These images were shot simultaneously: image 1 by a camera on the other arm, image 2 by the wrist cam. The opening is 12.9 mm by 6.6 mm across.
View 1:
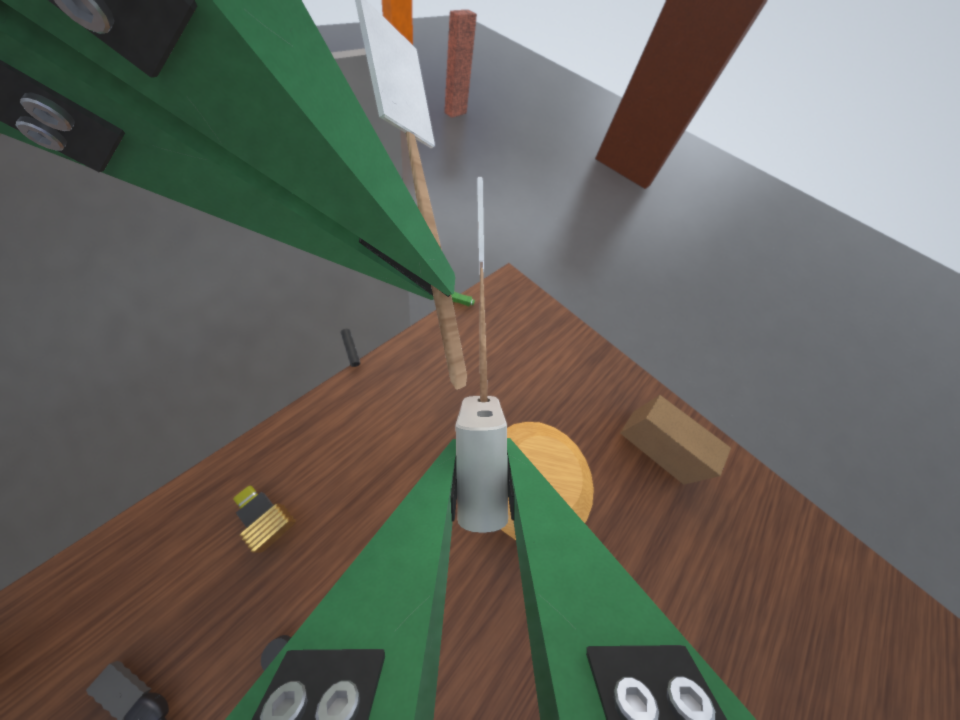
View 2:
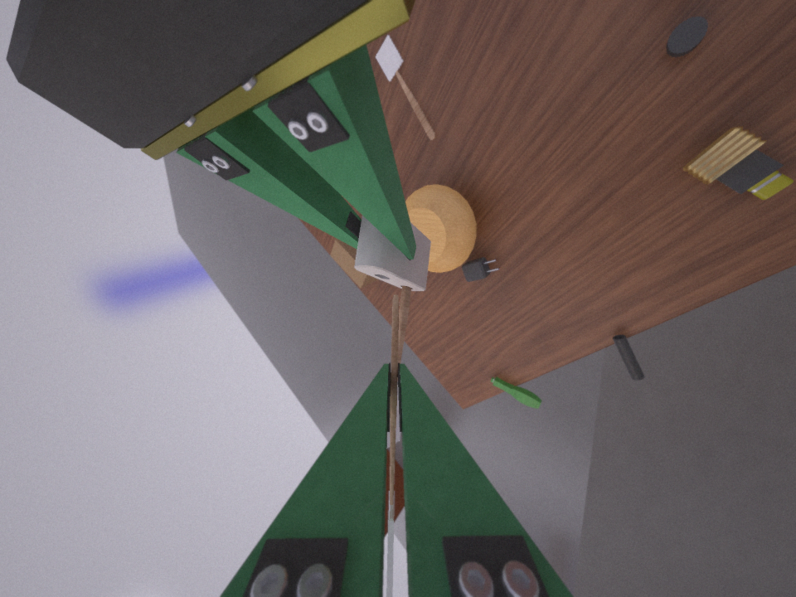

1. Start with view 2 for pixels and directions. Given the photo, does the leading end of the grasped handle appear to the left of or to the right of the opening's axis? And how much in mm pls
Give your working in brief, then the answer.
Leading end at (395, 296), opening at (382, 276)
Gap along the axis ≈ 11.2 mm
Pushed straight in, it lands at (398, 277)
Its miss has a component of 15.7 px right
Scale that way ≈ 1.64 px/mm
Offset = 15.7 / 1.64 = 9.6 mm
Final answer: right, 9.6 mm

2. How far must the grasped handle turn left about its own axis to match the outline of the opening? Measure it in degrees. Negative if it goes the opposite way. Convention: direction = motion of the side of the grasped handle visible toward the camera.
30

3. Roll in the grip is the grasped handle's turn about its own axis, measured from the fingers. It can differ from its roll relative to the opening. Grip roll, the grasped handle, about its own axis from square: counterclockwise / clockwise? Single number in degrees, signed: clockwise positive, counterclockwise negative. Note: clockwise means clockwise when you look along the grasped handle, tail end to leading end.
0

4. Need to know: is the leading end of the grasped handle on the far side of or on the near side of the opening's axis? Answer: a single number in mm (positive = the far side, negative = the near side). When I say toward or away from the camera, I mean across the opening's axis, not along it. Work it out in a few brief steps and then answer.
View 2: leading end at (395, 296), opening at (382, 276)
View 1: leading end at (460, 387), opening at (484, 413)
Let g be the gap along the axis, d the offset away from view 2's camera, and s the offset to the right in view 2
s ≈ 9.6 mm
In view 2 it looks 10.2 mm out along the axis: 0.98 g + 0.19 d - 0.01 s = 10.2
In view 1 it looks -10.2 mm across the axis (right is positive): 0.53 d - 0.85 s = -10.2
Solving: g = 11.3 mm, d = -3.8 mm
Final answer: -3.8

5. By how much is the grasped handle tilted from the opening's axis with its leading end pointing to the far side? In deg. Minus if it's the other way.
9

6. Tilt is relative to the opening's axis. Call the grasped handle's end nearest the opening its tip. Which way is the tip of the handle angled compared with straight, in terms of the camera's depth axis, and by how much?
Away from the camera, 9°
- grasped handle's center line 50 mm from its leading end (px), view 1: (437, 271)
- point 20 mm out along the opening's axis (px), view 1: (484, 366)
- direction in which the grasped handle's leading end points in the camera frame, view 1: [0.19, 0.98, 0.11]
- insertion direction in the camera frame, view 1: [0.02, 1.00, 0.03]
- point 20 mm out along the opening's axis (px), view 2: (378, 309)
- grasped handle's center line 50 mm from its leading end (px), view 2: (394, 384)
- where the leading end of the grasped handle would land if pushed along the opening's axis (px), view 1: (461, 413)

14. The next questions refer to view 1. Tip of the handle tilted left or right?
Right

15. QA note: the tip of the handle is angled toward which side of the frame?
Right
